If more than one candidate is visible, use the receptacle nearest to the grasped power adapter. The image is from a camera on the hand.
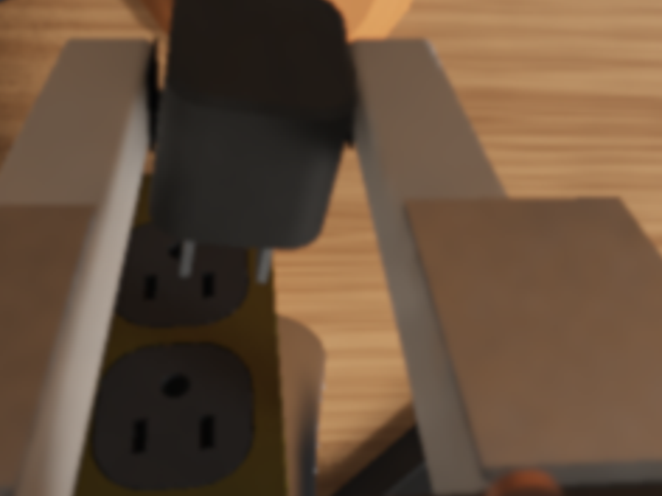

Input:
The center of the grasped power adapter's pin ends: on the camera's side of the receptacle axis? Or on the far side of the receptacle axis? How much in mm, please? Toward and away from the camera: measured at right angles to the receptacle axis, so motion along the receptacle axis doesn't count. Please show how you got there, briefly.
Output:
Tip at (224, 244), receptacle at (174, 410)
Gap along the axis ≈ 42.3 mm
Pushed straight in, it lands at (229, 394)
Its miss has a component of 9.9 px away from the camera
Scale that way ≈ 4.28 px/mm
Offset = 9.9 / 4.28 = 2.3 mm
Answer: far side, 2.3 mm

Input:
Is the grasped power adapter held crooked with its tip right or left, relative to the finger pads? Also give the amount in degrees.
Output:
left, 9°

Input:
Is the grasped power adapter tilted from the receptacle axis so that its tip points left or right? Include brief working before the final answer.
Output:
Tip at (224, 244)
30 mm back along its center line: (249, 107)
If it were straight, that would be at (219, 105)
The difference has a component of 30.5 px right
At about 6.56 px/mm, that's 30.5 / 6.56 = 4.6 mm
Its back end leans asin(4.6 / 30) = 9° that way, so its tip points left
Answer: left
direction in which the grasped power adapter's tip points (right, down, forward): [-0.20, 0.78, 0.59]
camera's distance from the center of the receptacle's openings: 19.5 cm
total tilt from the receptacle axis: 9°
